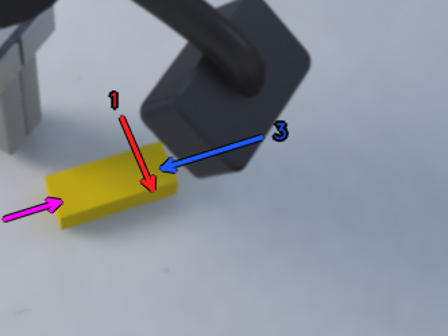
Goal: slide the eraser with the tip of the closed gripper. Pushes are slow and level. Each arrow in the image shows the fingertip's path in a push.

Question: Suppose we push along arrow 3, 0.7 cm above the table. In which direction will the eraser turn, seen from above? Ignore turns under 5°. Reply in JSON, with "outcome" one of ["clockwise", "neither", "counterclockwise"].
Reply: {"outcome": "neither"}
